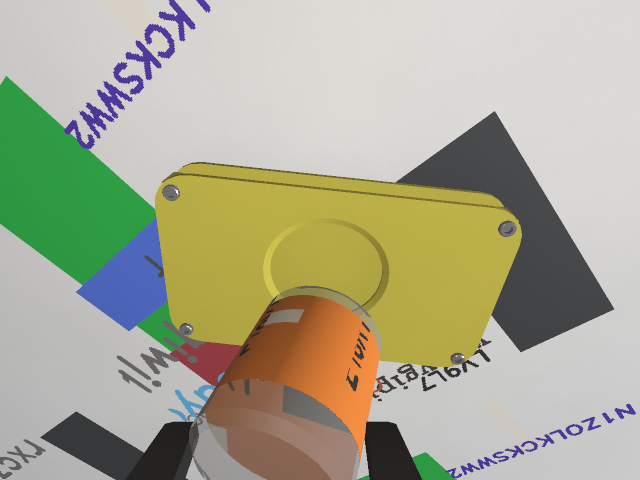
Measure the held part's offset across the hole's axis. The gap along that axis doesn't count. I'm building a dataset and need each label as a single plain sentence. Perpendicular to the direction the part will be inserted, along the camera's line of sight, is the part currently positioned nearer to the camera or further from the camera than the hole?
It is positioned further from the camera.
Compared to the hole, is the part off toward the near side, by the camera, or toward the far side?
Toward the far side, 5.5 mm.
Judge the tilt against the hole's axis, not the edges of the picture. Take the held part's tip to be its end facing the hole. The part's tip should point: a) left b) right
a
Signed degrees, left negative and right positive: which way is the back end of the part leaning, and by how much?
-13°
